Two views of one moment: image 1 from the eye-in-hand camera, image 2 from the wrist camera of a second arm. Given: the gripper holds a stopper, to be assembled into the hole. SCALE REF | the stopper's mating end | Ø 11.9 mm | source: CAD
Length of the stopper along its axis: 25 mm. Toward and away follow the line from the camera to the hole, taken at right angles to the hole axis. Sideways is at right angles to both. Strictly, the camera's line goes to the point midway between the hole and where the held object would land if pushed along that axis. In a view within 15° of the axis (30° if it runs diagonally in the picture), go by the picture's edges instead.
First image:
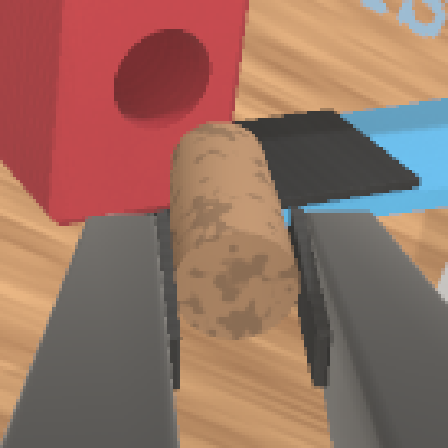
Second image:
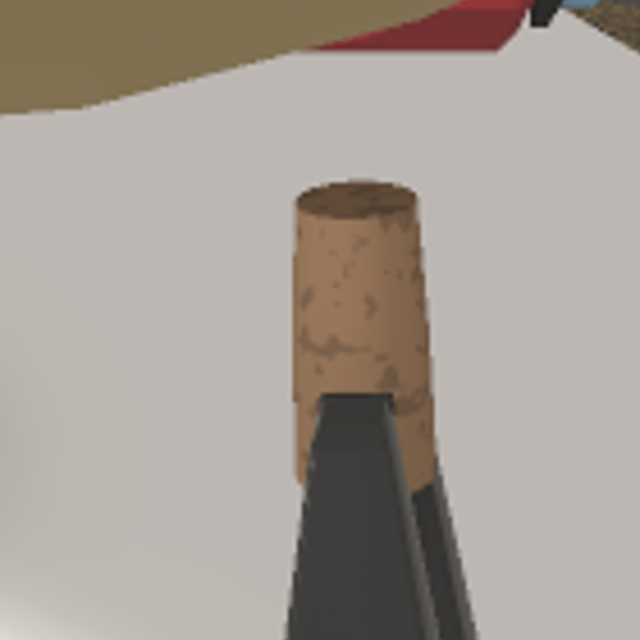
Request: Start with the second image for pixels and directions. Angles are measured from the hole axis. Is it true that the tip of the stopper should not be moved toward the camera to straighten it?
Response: Yes

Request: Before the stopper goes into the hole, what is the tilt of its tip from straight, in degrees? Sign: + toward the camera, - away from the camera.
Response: +24°

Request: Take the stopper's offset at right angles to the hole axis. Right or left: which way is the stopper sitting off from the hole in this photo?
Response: right

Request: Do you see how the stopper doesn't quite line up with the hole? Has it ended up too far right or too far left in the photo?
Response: It's ended up too far right.
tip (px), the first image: [217, 163]
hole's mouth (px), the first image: [162, 79]
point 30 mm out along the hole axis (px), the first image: [293, 195]
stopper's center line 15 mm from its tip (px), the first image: [228, 233]
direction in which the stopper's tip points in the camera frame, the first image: [-0.02, -0.55, 0.83]
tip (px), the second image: [355, 199]
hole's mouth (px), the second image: [310, 30]
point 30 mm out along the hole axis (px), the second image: [309, 383]
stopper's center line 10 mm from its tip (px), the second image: [360, 310]
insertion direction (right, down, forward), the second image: [0.00, -0.99, 0.11]
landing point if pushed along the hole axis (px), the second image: [355, 30]
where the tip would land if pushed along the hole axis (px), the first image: [159, 110]

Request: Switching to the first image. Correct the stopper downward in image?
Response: No

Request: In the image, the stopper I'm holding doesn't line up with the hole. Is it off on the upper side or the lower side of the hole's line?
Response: lower

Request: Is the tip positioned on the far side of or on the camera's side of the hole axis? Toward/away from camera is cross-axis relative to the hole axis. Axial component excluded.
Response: far side
